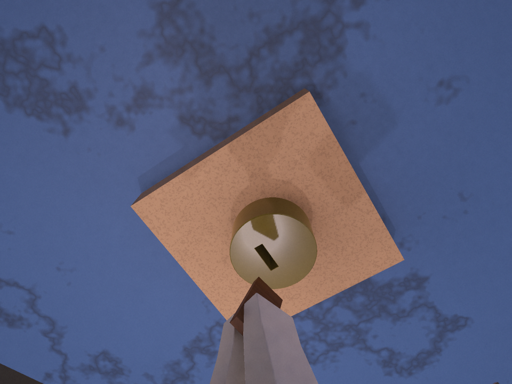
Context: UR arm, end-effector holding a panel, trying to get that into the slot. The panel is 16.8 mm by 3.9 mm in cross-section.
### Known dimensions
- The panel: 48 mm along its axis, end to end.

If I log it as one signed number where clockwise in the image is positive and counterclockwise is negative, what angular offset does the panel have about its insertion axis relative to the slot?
-16°

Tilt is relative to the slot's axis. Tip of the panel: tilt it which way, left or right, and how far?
10° to the left

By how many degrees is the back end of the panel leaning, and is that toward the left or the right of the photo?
10°, toward the left.

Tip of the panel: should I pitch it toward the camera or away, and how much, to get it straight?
Toward, 18°

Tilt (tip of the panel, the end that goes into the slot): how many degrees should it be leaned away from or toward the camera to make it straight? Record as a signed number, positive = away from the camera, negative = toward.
-18°
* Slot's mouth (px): [266, 257]
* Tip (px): [268, 290]
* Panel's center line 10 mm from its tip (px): [265, 297]
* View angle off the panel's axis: 22°
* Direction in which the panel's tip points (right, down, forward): [0.18, -0.06, 0.98]
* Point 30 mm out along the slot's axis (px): [268, 289]
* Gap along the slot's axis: 31 mm
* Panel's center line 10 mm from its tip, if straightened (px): [268, 303]
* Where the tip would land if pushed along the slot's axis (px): [266, 257]
